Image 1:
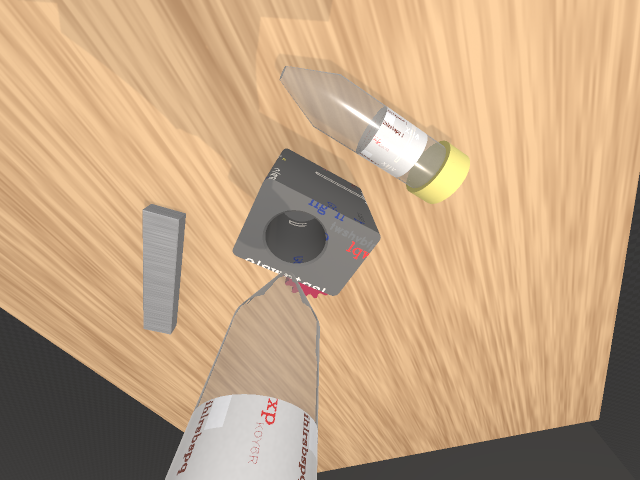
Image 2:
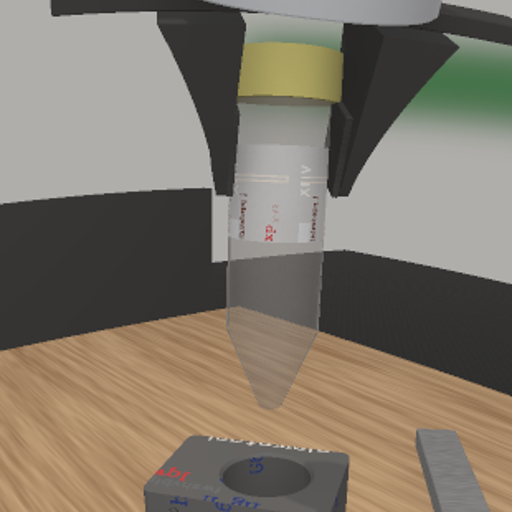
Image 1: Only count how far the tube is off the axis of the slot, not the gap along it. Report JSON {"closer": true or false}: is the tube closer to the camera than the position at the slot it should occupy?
{"closer": false}

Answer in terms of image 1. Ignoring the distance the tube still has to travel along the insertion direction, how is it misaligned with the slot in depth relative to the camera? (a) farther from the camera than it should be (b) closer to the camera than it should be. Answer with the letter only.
a

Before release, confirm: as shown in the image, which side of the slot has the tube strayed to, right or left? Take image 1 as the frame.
Left
